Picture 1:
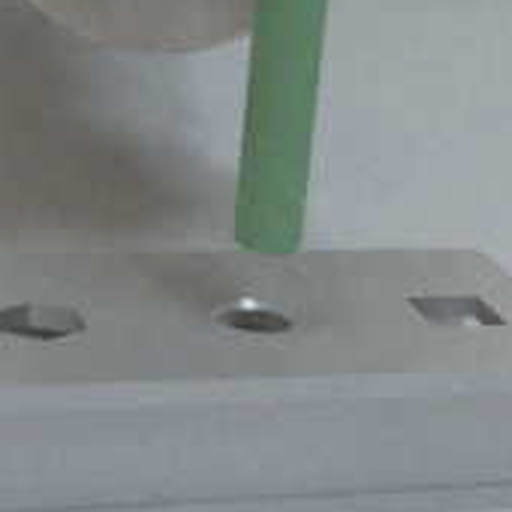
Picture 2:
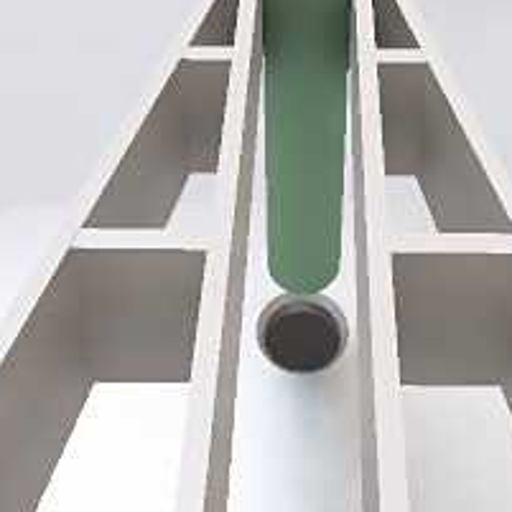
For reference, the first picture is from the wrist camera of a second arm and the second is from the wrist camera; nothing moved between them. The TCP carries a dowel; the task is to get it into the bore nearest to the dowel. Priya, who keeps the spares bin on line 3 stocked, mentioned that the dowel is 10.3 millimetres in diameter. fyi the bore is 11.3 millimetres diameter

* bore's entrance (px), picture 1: (256, 316)
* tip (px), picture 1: (266, 246)
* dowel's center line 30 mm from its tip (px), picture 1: (286, 45)
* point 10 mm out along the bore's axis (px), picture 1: (261, 254)
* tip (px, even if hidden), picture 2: (303, 265)
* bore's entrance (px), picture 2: (302, 330)
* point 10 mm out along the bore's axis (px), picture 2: (304, 284)
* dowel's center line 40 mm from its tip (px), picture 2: (306, 51)
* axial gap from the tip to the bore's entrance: 12 mm
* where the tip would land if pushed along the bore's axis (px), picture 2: (301, 319)
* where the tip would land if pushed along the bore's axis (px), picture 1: (259, 320)

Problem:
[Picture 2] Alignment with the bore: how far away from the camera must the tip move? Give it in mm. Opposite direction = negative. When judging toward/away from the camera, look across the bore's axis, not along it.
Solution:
-2

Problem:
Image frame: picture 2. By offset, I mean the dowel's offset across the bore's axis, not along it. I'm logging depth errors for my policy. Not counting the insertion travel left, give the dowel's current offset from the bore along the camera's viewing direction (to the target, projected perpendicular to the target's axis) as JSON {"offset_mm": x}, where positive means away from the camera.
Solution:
{"offset_mm": 2}

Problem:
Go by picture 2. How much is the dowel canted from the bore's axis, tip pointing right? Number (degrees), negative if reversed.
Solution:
+1

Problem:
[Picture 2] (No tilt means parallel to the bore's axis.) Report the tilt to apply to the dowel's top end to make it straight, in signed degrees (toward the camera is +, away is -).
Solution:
-2°

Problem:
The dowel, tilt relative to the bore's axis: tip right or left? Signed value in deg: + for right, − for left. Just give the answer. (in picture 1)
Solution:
0
